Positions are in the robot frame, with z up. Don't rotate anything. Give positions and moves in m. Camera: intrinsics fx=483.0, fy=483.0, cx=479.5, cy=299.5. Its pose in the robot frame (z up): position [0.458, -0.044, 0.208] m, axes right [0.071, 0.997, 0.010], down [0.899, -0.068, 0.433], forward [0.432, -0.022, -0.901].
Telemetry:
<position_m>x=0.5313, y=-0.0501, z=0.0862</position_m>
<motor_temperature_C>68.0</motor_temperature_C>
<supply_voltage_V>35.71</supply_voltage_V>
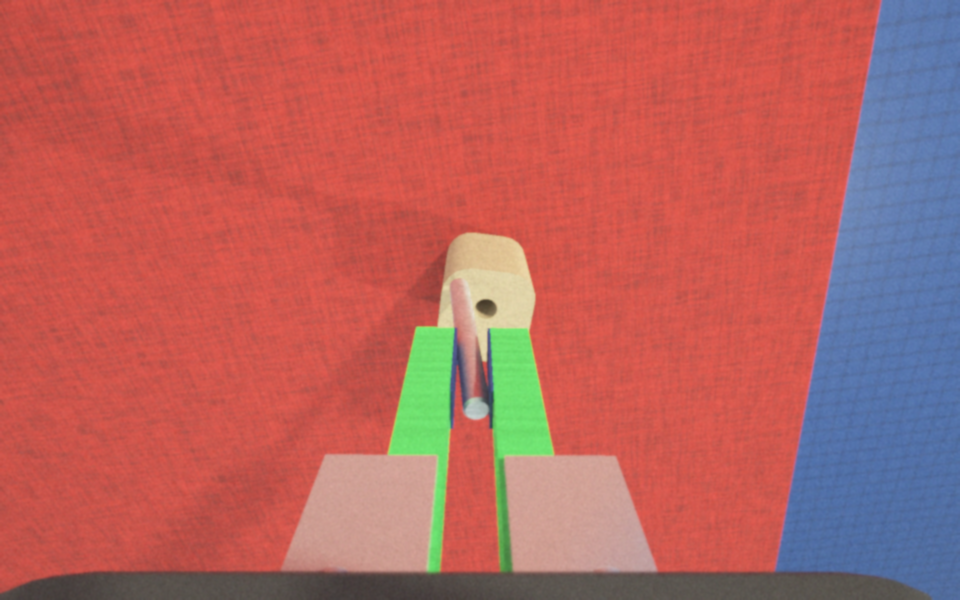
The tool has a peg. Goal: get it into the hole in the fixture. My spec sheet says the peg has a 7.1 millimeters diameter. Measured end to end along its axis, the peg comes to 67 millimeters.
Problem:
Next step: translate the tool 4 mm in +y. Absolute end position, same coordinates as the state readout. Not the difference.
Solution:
x=0.5313, y=-0.0461, z=0.0862
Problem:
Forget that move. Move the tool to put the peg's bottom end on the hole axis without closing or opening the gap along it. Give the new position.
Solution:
x=0.5436, y=-0.0410, z=0.0862
